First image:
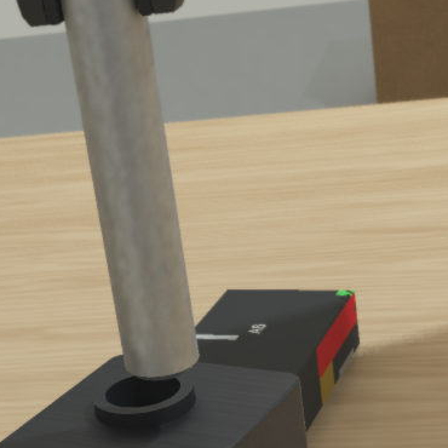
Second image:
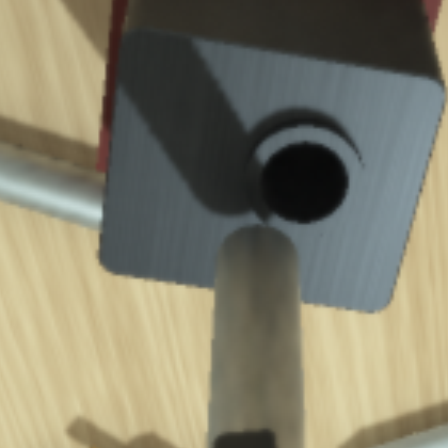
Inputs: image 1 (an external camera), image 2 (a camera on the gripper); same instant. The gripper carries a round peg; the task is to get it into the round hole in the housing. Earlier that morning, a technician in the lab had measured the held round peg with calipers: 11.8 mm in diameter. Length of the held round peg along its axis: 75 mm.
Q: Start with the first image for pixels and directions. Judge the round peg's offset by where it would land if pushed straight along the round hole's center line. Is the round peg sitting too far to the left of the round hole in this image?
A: No

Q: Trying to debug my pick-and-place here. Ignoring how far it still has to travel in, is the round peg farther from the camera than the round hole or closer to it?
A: Closer

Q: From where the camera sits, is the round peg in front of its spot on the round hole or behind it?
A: in front

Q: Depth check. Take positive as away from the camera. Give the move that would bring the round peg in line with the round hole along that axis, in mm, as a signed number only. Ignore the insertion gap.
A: +9.4
